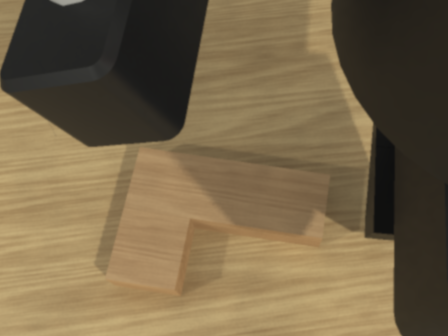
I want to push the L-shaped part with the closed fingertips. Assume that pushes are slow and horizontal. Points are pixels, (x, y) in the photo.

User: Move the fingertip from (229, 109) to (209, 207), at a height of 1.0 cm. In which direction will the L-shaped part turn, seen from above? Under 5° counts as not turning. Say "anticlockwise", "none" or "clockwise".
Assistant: none

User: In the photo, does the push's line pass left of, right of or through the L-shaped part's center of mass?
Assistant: Through it

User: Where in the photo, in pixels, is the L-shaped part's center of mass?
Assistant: (209, 211)

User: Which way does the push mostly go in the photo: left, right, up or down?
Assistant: down
